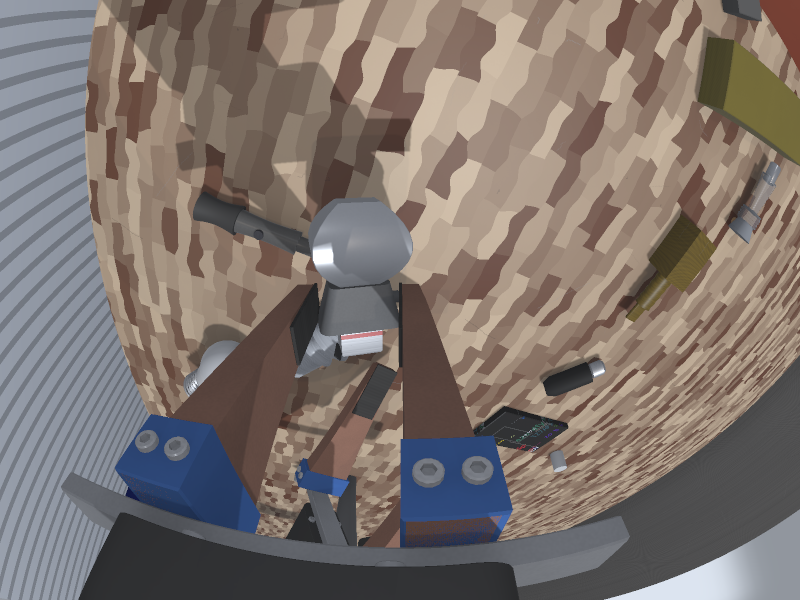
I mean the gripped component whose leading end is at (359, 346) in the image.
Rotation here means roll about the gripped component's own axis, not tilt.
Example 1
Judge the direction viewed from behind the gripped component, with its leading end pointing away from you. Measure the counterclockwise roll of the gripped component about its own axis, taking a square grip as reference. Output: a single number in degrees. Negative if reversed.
+17
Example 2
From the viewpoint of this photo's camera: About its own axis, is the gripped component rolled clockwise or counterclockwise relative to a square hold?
counterclockwise
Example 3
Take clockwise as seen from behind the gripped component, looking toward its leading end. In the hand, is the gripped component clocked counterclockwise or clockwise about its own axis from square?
counterclockwise
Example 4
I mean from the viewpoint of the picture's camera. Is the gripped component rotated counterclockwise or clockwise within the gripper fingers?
counterclockwise
